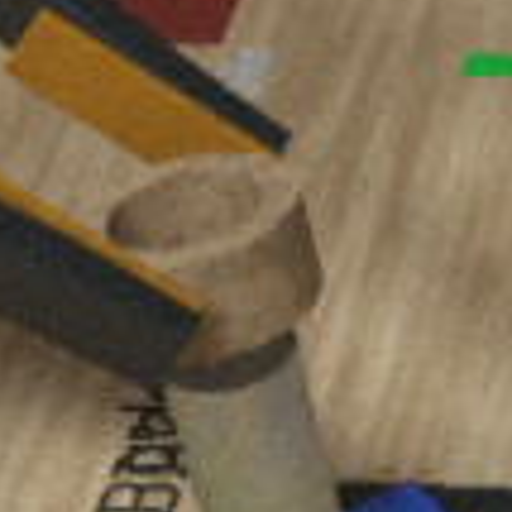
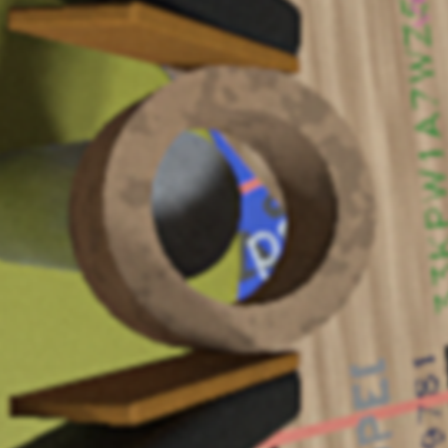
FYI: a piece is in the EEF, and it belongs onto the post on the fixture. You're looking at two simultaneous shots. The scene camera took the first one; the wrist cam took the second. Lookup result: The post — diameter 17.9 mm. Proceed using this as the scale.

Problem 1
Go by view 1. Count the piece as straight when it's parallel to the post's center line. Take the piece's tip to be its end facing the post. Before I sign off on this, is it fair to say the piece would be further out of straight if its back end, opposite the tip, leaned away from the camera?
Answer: Yes
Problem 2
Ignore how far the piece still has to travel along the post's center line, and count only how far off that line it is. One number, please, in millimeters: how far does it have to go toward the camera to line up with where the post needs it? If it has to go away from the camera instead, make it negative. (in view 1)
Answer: -1.3 mm
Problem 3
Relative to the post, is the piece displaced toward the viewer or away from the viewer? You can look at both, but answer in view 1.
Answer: Toward the viewer
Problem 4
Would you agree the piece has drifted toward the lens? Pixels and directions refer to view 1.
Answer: Yes
